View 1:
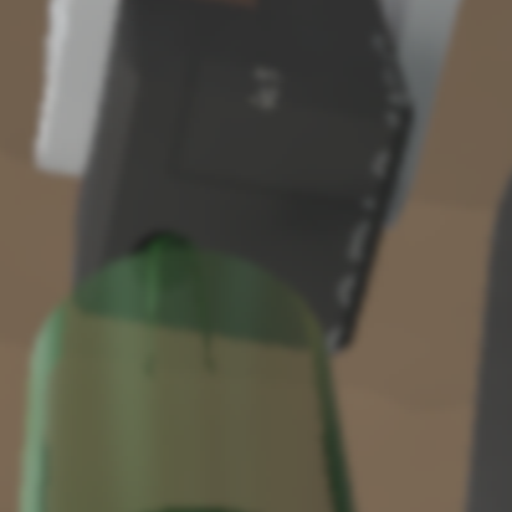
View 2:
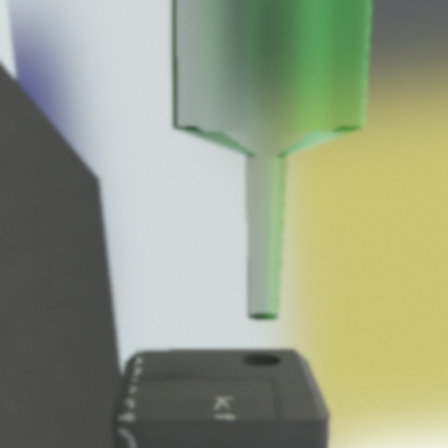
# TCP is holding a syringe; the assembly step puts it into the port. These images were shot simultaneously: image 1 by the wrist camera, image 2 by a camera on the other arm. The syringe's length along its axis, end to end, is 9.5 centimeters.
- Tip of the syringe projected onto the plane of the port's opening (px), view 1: [172, 221]
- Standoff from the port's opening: 6.4 mm
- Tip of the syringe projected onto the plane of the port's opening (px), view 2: [262, 368]
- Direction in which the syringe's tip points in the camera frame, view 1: [0.01, -0.53, 0.85]
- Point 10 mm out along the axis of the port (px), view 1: [165, 316]

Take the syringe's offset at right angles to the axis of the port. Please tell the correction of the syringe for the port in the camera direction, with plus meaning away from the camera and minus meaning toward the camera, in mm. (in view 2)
+3.5 mm

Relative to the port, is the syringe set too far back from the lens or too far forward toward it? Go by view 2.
Too far forward toward the lens, 3.5 mm.
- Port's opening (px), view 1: [163, 260]
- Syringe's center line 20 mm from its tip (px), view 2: [267, 141]
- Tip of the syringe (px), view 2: [263, 316]

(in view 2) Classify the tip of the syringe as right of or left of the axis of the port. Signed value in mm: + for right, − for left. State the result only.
+0.3
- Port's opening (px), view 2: [260, 359]
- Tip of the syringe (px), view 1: [173, 255]
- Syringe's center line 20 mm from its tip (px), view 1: [180, 377]

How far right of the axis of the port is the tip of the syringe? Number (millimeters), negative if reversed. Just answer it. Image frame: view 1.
+0.8
